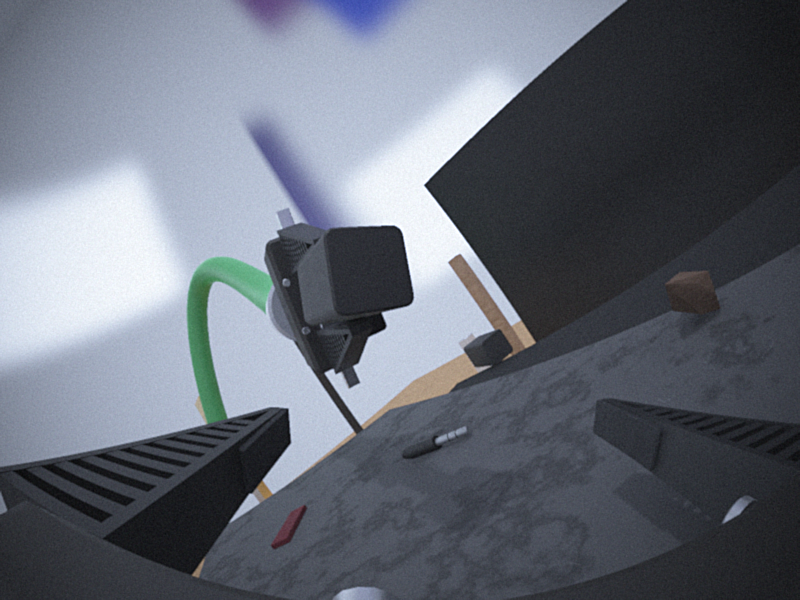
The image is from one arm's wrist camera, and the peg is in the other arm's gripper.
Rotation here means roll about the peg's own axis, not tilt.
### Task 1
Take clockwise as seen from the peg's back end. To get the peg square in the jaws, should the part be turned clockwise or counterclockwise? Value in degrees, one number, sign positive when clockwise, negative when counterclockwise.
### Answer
14
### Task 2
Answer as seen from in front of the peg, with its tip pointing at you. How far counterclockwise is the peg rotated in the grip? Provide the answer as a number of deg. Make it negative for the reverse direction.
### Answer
-14
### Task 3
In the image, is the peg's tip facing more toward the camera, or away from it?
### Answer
Toward
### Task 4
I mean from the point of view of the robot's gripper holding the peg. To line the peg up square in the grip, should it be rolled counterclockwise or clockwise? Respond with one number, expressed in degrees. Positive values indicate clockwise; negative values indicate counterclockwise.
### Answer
14
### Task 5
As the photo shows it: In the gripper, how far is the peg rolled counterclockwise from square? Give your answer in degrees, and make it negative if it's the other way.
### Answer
-14
